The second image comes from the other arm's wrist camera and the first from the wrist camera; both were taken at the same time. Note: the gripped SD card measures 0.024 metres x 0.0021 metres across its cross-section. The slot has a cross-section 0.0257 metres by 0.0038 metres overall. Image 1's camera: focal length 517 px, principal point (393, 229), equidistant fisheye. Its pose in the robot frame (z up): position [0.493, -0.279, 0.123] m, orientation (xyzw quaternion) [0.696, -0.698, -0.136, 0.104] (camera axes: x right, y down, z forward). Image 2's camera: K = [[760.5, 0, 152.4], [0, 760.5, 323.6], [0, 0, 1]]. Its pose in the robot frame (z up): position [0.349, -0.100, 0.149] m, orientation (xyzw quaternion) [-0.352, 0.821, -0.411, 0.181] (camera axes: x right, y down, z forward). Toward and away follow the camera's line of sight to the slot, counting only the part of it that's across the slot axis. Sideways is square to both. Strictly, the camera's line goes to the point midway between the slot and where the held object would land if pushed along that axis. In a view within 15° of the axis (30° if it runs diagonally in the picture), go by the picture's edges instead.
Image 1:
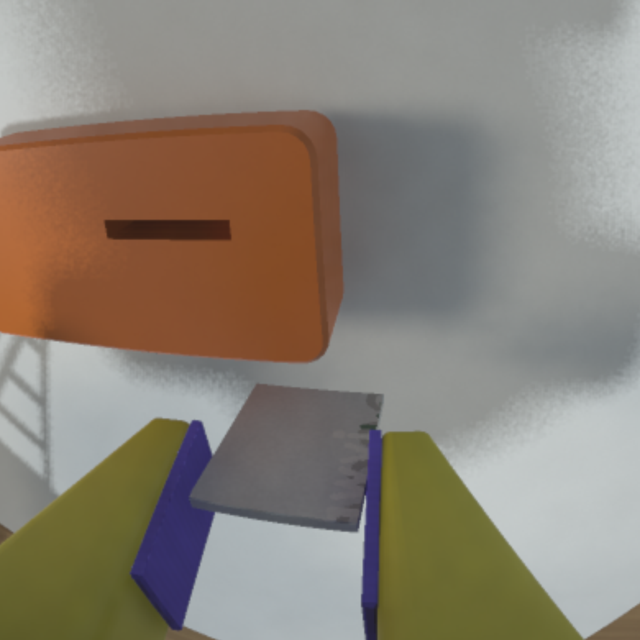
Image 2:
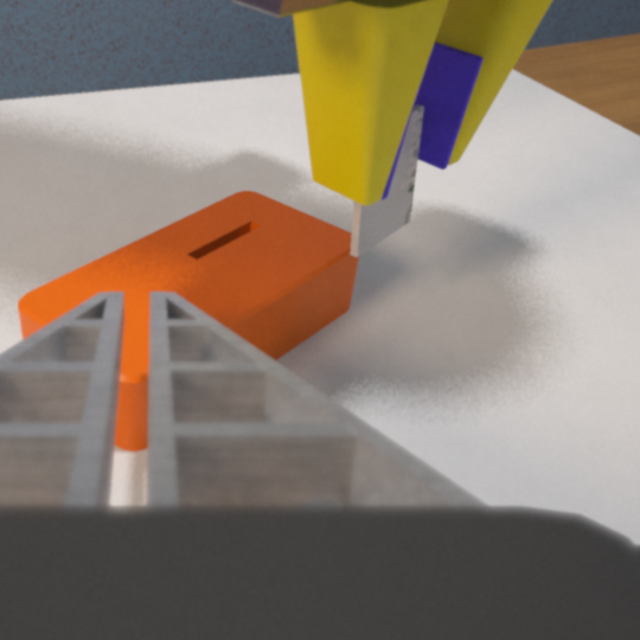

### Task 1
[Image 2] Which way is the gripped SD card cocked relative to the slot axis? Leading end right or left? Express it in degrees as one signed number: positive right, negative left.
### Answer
5
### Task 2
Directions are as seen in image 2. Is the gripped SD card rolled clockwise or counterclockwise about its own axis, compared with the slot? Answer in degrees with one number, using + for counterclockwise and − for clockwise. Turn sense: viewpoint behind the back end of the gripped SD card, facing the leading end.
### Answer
-1
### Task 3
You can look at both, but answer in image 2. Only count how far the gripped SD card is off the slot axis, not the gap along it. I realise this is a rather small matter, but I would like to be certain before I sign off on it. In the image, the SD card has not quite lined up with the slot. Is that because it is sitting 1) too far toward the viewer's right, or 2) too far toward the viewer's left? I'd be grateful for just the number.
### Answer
1
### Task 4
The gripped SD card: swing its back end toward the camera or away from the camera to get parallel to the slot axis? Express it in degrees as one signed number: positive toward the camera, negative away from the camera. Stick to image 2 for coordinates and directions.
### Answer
0
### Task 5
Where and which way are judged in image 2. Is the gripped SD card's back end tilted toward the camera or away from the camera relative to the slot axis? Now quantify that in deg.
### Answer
0 degrees
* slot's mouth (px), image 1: (164, 229)
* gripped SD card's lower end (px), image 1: (318, 393)
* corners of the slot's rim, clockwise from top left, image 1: (103, 219), (229, 219), (231, 240), (107, 239)
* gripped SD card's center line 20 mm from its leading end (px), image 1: (291, 462)
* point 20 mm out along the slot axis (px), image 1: (105, 276)
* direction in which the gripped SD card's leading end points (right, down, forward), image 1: [0.09, -0.27, 0.96]
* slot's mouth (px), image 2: (225, 239)
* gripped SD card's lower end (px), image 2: (381, 238)
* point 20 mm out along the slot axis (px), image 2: (229, 170)
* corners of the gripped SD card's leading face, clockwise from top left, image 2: (350, 255), (403, 219), (410, 222), (357, 257)
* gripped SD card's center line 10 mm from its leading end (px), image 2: (384, 203)
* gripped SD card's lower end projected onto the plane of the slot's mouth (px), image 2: (379, 247)
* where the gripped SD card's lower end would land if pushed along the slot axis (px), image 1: (321, 385)
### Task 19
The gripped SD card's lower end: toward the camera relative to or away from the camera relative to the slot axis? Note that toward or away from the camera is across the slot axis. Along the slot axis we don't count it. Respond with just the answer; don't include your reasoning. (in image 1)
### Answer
away
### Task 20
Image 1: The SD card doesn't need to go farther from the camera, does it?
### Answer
No, it doesn't.
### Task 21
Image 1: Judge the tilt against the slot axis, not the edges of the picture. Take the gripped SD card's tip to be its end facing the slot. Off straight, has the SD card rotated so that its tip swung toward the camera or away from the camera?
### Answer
Away from the camera
